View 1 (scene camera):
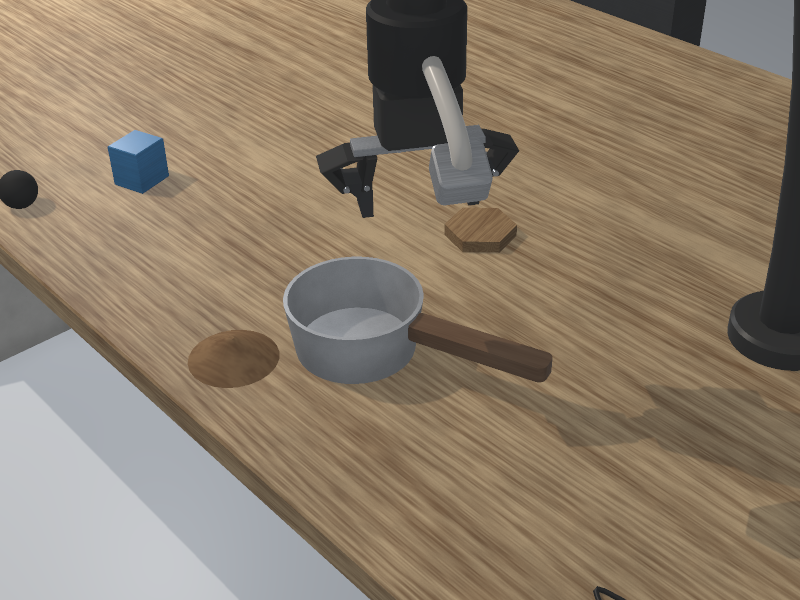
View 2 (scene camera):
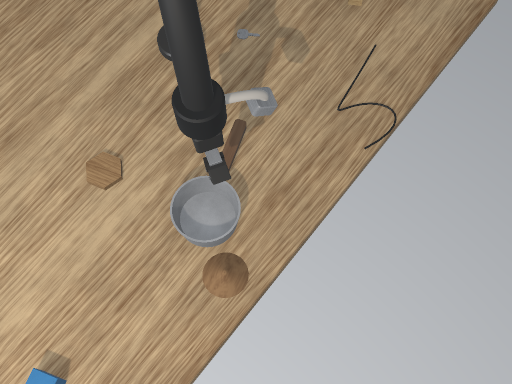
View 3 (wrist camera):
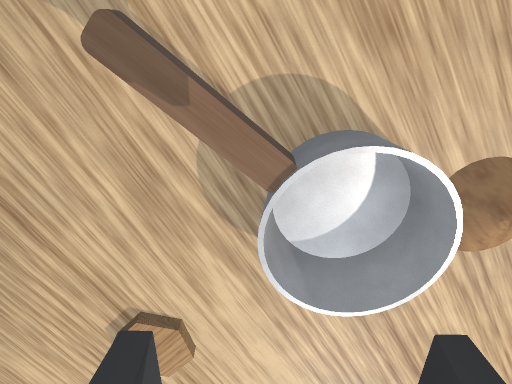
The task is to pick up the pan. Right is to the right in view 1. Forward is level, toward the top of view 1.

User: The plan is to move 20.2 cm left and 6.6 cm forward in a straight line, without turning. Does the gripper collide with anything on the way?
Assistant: No
